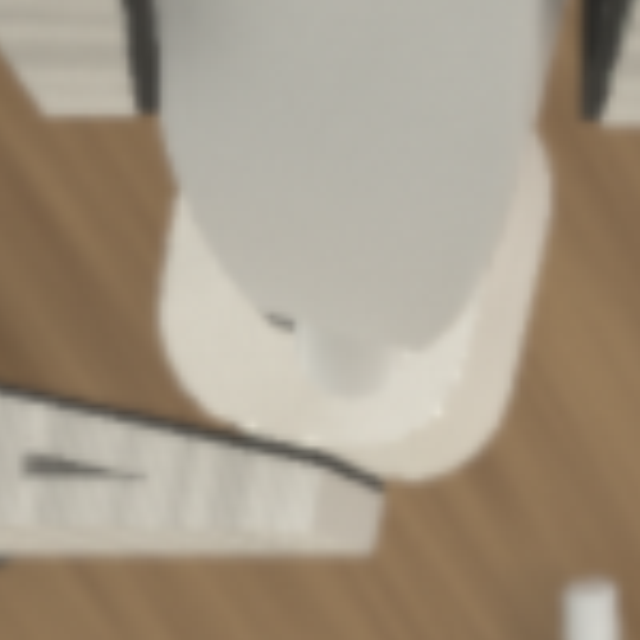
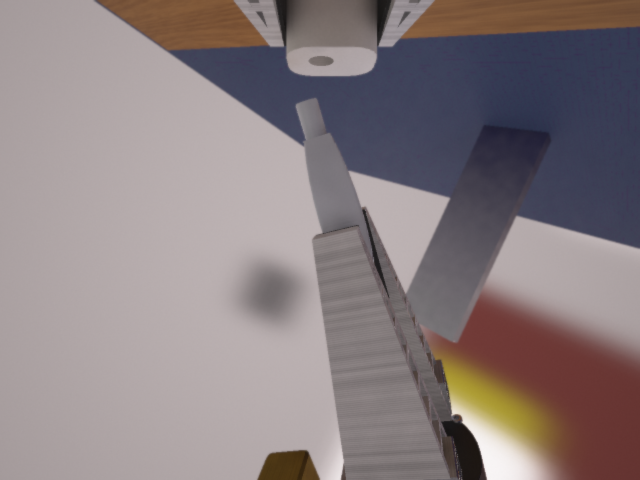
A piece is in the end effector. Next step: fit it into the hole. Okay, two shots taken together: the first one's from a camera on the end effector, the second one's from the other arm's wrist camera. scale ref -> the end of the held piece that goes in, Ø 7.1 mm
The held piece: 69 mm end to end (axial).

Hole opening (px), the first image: (302, 271)
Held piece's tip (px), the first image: (351, 344)
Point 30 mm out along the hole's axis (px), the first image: (169, 160)
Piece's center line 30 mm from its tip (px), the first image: (364, 83)
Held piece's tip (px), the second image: (306, 101)
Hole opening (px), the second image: (321, 61)
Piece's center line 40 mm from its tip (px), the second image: (341, 219)
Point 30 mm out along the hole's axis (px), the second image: (321, 163)
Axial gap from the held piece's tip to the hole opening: 9.7 mm
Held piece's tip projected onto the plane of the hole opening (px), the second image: (305, 69)
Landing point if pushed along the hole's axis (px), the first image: (383, 370)

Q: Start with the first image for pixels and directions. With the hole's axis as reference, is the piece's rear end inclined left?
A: No

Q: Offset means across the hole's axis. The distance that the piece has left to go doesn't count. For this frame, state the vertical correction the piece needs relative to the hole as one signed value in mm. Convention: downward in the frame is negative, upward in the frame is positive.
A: +6.2 mm

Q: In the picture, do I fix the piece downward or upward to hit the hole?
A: Fix it upward in the picture.

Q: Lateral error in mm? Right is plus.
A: 5.6 mm

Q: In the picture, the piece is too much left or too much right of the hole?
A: Too much right

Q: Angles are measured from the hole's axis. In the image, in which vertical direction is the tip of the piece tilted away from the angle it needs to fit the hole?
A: Down

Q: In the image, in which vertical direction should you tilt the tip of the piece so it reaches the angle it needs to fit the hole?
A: Up
